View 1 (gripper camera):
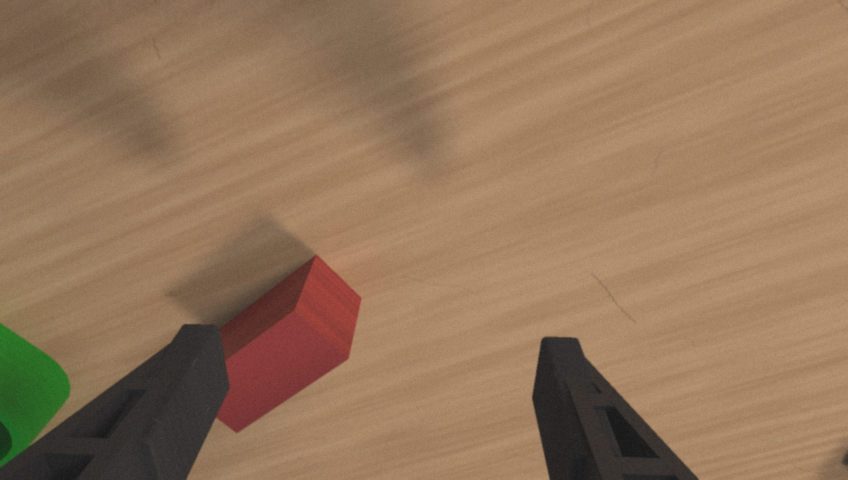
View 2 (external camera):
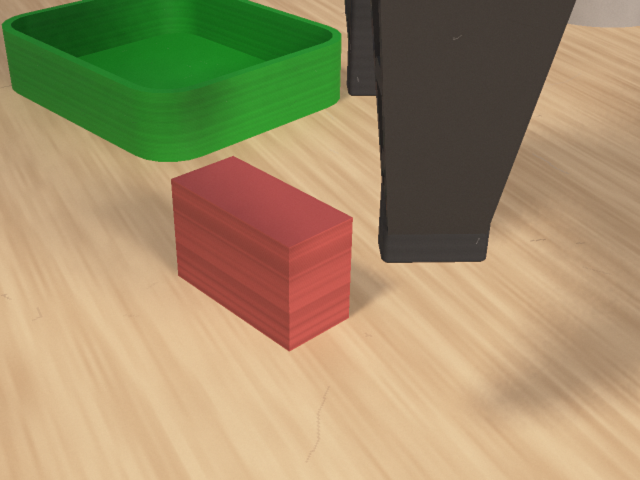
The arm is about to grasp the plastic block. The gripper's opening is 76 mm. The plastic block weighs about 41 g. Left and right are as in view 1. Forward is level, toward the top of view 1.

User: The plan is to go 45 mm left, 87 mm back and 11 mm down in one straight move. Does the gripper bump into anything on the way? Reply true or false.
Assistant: false
